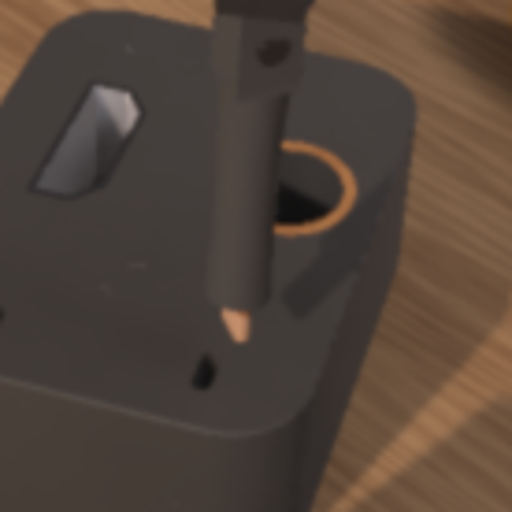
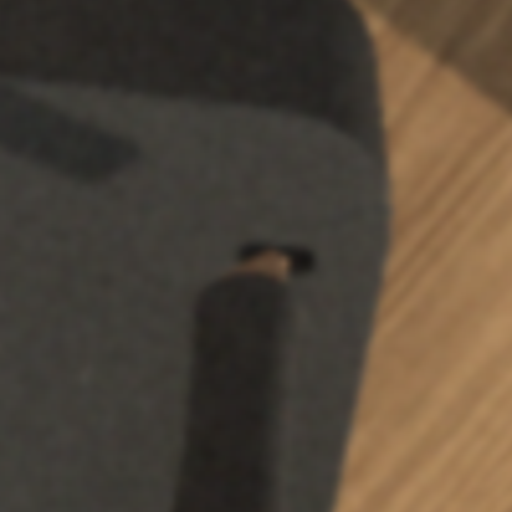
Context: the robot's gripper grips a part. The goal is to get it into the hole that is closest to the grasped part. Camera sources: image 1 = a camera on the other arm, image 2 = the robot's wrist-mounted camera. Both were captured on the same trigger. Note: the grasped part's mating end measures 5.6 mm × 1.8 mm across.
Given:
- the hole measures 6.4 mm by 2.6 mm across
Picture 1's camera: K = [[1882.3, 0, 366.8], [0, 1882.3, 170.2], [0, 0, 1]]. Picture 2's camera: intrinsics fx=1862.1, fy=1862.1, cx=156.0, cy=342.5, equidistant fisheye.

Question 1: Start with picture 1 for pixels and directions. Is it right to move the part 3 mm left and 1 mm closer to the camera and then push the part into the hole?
Not yet. Twist the part 39° clockwise, as seen from its rear end. Then make that move, and guide it straight in.

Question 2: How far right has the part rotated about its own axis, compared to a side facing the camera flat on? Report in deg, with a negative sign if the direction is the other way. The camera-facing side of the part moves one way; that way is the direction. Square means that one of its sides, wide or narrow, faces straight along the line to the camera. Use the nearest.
24
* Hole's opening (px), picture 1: (206, 371)
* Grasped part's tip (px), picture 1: (235, 326)
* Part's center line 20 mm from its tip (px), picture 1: (245, 201)
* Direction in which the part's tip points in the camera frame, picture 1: [-0.10, 0.76, 0.64]
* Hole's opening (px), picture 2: (276, 258)
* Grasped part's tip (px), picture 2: (252, 270)
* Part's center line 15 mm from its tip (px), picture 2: (241, 382)
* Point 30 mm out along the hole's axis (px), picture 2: (275, 496)
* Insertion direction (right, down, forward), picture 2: [0.06, -0.57, 0.82]
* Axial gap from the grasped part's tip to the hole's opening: 7 mm
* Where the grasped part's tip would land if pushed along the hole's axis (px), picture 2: (253, 226)
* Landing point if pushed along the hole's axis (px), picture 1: (234, 363)

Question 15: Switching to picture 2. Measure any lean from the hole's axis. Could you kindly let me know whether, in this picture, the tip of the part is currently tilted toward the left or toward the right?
The tip is tilted toward the right.

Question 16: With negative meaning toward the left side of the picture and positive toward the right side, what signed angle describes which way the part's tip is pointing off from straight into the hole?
+2°
